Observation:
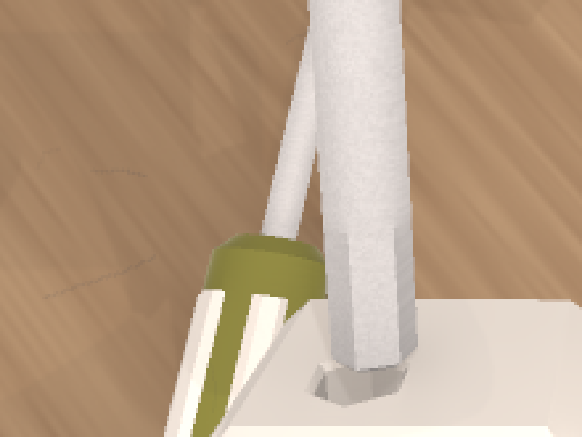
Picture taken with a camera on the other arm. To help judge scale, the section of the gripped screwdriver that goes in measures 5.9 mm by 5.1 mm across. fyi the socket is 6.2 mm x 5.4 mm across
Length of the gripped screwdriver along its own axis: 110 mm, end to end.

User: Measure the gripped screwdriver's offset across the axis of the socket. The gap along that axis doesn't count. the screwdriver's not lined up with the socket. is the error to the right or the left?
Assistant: to the right
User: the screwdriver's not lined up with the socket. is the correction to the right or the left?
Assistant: to the left
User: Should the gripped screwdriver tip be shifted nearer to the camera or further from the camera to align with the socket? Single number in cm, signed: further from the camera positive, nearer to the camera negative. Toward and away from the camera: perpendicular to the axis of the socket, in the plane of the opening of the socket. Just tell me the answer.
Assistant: -0.20
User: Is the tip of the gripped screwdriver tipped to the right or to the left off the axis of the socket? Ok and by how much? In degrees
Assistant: Left, 1 degree
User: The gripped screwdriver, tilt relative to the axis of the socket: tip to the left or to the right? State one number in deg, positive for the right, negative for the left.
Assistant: -1
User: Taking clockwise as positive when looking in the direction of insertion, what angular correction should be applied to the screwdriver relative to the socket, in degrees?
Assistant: -11°
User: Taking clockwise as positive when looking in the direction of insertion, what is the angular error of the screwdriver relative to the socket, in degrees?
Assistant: 11°
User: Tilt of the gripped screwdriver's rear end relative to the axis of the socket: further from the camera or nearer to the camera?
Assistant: Further
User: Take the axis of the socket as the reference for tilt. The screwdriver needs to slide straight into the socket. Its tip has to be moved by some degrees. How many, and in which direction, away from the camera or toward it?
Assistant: 5 degrees, away from the camera.
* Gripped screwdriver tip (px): (375, 356)
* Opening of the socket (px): (358, 377)
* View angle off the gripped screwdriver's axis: 66 degrees
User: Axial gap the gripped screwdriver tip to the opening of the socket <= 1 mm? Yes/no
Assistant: Yes
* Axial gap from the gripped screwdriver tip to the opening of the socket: 0.03 cm
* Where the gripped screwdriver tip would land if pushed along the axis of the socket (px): (375, 360)
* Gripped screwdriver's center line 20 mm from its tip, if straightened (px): (355, 82)
